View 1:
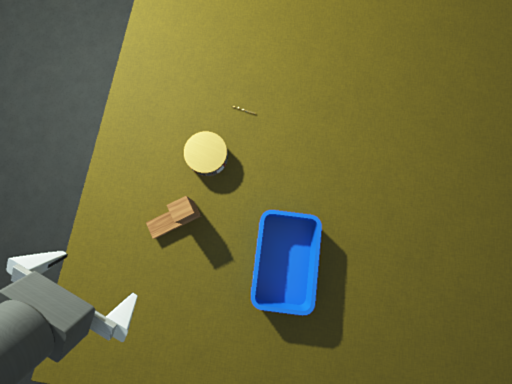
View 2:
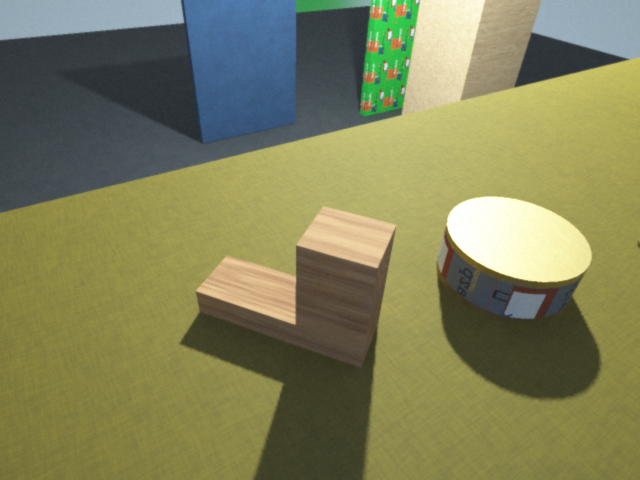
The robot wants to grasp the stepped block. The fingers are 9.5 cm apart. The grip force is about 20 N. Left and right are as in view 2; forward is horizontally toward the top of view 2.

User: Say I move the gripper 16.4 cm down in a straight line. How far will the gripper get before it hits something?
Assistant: All the way
